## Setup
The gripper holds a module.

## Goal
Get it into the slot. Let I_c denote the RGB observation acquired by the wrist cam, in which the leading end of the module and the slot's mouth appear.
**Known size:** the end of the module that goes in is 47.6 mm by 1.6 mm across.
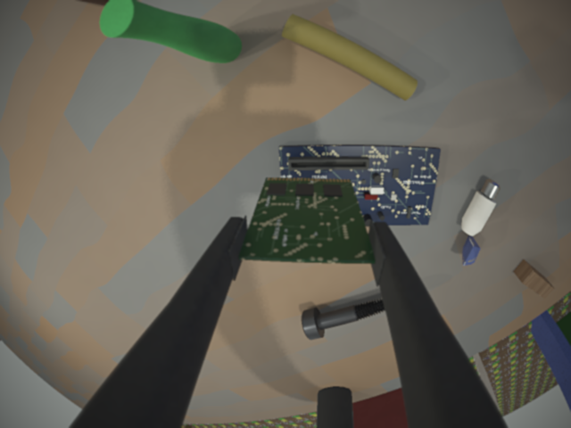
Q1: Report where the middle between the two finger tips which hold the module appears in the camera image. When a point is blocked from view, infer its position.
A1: (307, 231)
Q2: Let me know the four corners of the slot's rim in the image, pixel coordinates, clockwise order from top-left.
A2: (291, 162), (366, 162), (366, 167), (291, 167)
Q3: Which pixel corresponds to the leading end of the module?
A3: (308, 179)
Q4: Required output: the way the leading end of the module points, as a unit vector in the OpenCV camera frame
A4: [0.08, -0.51, 0.85]
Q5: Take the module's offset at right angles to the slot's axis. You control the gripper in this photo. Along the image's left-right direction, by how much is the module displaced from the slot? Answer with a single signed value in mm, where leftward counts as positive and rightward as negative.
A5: +13.2 mm
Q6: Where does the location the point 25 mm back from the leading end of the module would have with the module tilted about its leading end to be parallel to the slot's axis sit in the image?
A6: (307, 197)
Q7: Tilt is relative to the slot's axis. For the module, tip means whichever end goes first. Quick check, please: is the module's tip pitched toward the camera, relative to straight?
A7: Yes
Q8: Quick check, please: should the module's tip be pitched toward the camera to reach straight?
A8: No
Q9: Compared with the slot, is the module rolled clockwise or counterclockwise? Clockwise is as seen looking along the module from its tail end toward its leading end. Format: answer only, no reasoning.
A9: clockwise
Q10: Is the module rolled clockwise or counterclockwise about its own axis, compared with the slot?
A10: clockwise
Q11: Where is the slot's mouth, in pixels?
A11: (329, 164)
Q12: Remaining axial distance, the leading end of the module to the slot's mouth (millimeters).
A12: 27.7 mm
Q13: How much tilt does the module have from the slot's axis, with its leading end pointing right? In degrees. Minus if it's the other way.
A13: 0
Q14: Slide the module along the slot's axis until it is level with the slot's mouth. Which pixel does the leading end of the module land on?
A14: (308, 164)
